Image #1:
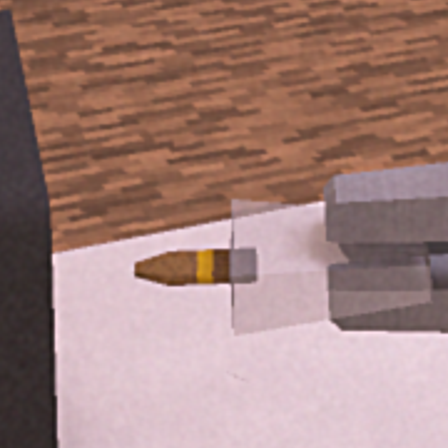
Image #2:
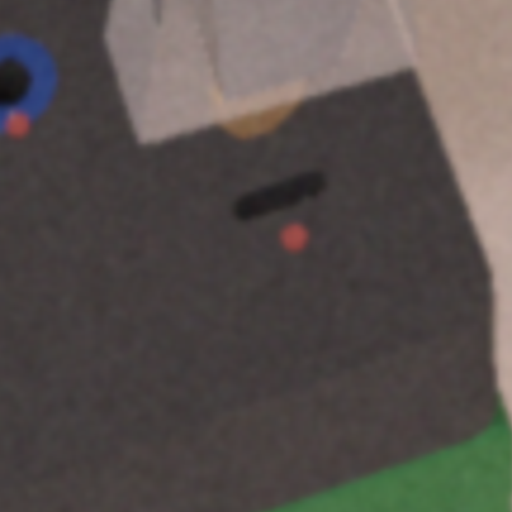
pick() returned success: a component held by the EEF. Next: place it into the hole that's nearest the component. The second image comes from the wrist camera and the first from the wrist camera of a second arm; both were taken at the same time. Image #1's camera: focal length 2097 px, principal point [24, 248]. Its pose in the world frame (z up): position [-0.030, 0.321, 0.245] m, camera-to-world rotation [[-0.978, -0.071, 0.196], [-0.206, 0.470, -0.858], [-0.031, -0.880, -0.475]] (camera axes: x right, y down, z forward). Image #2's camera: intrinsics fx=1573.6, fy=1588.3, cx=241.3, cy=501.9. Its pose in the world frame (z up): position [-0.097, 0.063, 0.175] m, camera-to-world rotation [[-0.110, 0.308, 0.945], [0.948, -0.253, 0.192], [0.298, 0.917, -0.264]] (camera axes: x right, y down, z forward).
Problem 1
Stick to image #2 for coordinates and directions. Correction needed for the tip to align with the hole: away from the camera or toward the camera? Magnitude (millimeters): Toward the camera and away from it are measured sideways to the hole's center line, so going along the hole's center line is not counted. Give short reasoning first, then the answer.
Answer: Image #2: tip at [256, 130], hole at [278, 192]
Image #1: tip at [134, 269], hole at [44, 275]
Let g be the gap along the axis, d the offset away from image #2's camera, and s the offset to the right in image #2
s ≈ -0.1 mm
In image #2 it looks 4.9 mm out along the axis: 0.43 g + 0.9 d = 4.9
In image #1 it looks 11.3 mm out along the axis: 1.0 g - 0.03 d + 0.06 s = 11.3
Solving: g = 11.3 mm, d = 0.0 mm
Answer: 0.0 mm
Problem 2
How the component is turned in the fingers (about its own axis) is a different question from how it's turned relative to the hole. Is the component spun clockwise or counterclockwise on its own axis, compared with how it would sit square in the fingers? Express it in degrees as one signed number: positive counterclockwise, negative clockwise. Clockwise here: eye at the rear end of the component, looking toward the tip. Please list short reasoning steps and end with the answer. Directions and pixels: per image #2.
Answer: Across its tip, its midline runs from [238, 135] to [274, 125]
Square in the fingers, that would run from [238, 135] to [274, 125]
So it's rolled about 0°
Answer: 0
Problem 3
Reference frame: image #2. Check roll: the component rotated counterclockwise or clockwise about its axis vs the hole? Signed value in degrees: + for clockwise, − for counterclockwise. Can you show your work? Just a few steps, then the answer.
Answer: Across its tip, its midline runs from [238, 135] to [274, 125]
Matched to the hole, that would run from [238, 135] to [274, 125]
So it's rolled about 0°
Answer: 0
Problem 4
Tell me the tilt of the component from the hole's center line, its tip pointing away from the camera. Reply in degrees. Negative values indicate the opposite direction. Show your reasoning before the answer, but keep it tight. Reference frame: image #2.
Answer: Tip at [256, 130]
10 mm back along its center line: [260, 66]
If it were straight, that would be at [234, 65]
The difference has a component of 8.5 px toward the camera
At about 12.93 px/mm, that's 8.5 / 12.93 = 0.7 mm
Its rear end leans asin(0.7 / 10) = 4° that way, so its tip points away from the camera
Answer: 4
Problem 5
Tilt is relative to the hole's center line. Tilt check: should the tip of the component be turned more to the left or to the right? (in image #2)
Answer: right
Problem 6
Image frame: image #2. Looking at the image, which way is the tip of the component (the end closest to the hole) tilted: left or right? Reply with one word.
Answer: left
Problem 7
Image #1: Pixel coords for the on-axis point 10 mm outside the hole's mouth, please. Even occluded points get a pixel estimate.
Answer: [124, 270]
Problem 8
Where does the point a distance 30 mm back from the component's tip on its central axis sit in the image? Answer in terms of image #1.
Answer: [377, 260]
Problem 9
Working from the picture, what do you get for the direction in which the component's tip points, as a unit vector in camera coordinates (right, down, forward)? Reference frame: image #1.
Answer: [-0.99, 0.04, 0.13]
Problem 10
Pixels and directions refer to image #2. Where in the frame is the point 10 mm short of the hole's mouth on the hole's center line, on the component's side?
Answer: [260, 139]
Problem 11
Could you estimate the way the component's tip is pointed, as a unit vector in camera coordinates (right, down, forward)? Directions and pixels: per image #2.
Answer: [-0.02, 0.22, 0.98]
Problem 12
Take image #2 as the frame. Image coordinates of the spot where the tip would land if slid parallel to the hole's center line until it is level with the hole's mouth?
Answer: [277, 192]
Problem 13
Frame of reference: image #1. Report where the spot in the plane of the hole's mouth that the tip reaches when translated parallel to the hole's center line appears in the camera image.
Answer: [44, 275]
